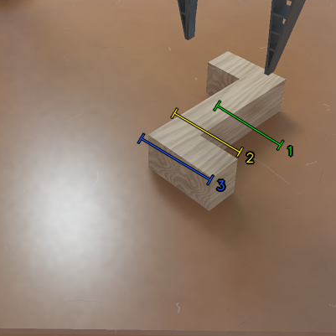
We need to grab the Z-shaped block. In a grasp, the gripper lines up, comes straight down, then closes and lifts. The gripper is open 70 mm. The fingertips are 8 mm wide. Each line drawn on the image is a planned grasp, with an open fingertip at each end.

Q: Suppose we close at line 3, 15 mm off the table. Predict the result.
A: A finger hits the Z-shaped block on the way in.
